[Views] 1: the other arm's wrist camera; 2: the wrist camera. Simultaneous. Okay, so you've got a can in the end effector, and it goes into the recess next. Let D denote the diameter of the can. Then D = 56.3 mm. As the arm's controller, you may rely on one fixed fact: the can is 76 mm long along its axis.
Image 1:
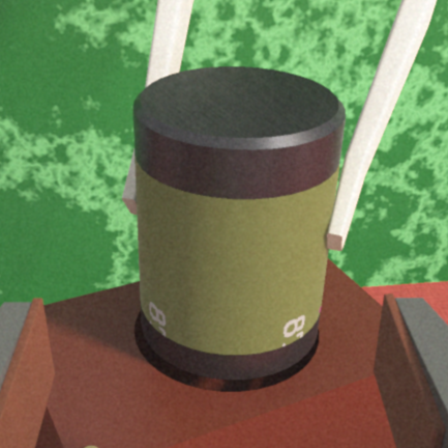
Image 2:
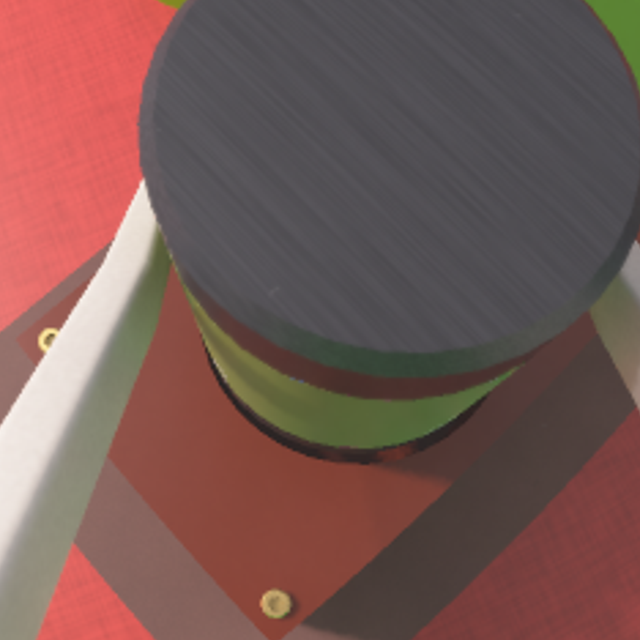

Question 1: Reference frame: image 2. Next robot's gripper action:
It's lined up and straight, so slide it straight in.
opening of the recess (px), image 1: (226, 327)
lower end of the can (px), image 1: (229, 324)
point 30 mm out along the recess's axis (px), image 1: (229, 248)
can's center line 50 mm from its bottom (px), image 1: (235, 185)
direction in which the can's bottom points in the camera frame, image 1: [-0.02, 0.84, 0.55]
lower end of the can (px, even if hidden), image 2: (354, 304)
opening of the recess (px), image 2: (357, 305)
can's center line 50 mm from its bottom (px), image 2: (381, 199)
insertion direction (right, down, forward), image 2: [0.04, 0.39, 0.92]
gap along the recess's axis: 1.4 mm
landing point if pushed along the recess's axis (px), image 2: (353, 306)
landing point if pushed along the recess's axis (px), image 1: (229, 327)
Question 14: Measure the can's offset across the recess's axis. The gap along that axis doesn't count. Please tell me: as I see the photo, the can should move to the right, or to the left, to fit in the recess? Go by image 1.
To the left
